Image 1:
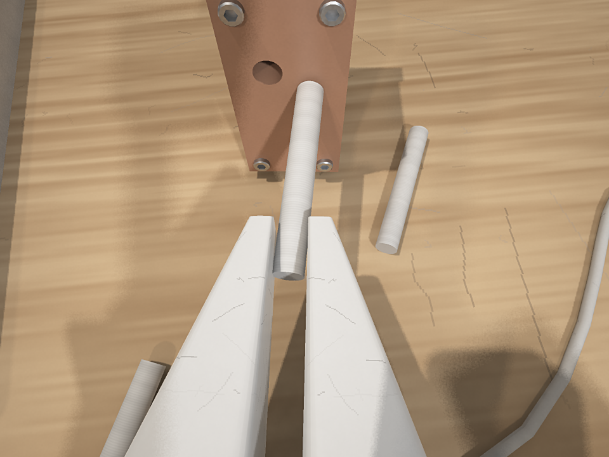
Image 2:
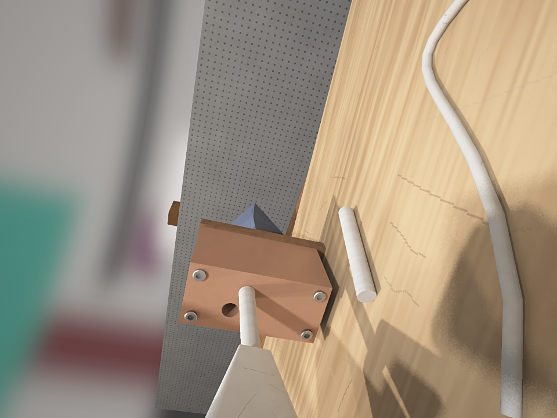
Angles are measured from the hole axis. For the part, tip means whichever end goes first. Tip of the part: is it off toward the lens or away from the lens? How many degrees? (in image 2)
Toward the lens, 5°
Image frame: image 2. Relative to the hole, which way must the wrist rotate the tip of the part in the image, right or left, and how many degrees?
Right, 3 degrees
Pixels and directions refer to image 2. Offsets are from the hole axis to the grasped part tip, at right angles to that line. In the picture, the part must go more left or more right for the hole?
More left
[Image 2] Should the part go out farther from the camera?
Yes
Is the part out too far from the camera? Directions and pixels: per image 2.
No
